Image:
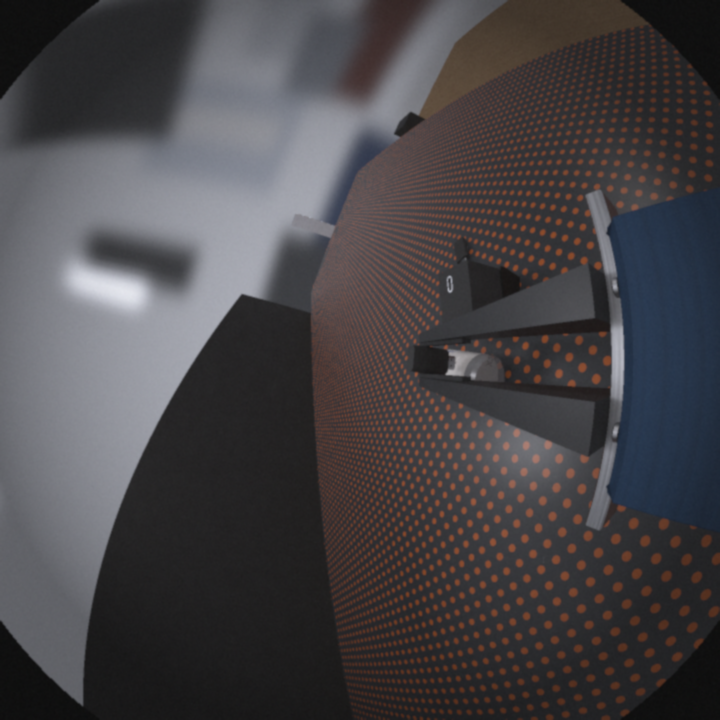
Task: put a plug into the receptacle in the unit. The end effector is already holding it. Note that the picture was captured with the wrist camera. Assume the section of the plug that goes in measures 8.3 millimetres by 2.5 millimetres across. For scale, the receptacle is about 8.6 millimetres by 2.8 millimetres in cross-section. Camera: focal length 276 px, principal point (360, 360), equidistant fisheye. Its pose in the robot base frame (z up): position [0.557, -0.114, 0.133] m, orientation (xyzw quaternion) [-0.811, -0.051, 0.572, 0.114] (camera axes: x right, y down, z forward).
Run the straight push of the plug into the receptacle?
No. Tilt the plug's rear end 6° down in the image and 3° away from the camera, pivoting on its tip. Turn it 3° counterclockwise, as seen from its rear end. Move the plug 46.8 mm up in the image and 10.4 mm away from the camera. Then guide it straight in.

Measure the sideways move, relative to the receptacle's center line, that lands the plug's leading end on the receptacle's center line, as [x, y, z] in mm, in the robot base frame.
[0.1, 46.5, 11.7]

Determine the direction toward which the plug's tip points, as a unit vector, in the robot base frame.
[-0.08, 0.15, -0.99]
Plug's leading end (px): (453, 363)
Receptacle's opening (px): (449, 284)
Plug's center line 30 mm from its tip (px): (412, 358)
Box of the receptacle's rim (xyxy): [448, 277, 451, 290]
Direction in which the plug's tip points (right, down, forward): [0.91, 0.10, 0.41]
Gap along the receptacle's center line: 0.6 mm
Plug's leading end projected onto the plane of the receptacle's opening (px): (454, 363)
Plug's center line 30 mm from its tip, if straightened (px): (410, 363)
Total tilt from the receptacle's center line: 7°
